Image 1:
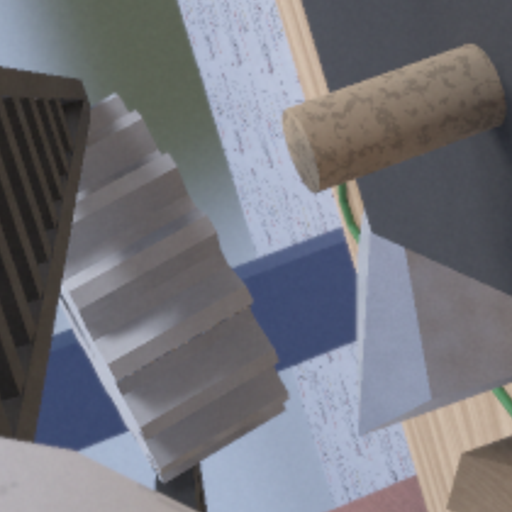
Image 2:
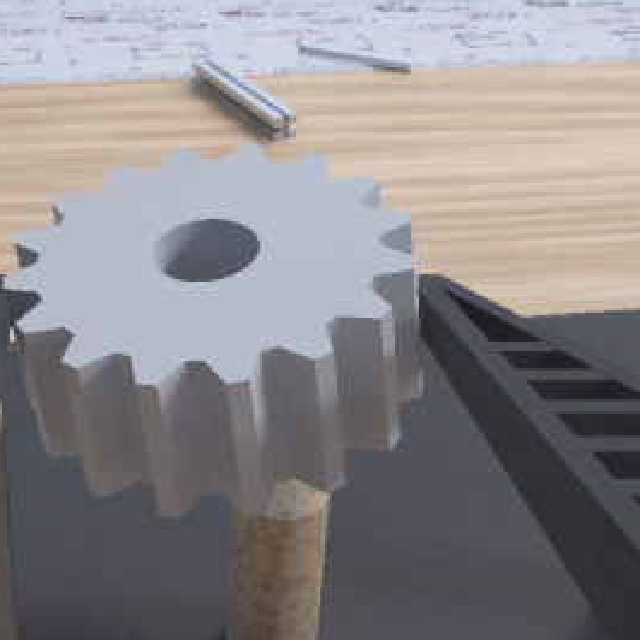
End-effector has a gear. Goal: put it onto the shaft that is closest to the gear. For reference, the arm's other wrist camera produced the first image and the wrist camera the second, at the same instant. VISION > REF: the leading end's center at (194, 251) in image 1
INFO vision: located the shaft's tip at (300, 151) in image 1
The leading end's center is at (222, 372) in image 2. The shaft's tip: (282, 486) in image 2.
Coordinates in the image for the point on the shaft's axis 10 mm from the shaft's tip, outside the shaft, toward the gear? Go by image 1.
(232, 175)
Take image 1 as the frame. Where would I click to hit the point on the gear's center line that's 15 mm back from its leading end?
(97, 305)
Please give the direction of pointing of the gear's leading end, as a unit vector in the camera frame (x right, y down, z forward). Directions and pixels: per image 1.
[0.86, -0.46, 0.19]
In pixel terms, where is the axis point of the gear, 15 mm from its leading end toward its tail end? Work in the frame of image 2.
(209, 274)
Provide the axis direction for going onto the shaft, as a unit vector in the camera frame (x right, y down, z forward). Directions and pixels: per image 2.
[0.00, 0.90, 0.43]
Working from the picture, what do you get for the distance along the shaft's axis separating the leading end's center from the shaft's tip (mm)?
17.9 mm
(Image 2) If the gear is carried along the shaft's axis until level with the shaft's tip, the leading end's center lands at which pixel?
(217, 484)
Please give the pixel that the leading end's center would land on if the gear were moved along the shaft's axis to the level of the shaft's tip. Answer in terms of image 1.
(314, 206)
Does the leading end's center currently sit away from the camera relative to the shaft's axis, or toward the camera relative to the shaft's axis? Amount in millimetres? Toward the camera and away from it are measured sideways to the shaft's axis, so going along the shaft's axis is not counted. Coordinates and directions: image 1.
away, 3.1 mm
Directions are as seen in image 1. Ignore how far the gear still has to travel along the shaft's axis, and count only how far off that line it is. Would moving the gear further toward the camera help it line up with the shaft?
Yes
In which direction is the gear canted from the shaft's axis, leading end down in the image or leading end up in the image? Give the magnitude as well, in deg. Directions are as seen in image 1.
up, 9 deg
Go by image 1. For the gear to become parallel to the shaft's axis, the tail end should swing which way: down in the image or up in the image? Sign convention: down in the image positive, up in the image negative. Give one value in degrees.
-9
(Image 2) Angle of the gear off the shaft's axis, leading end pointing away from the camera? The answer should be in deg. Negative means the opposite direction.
3
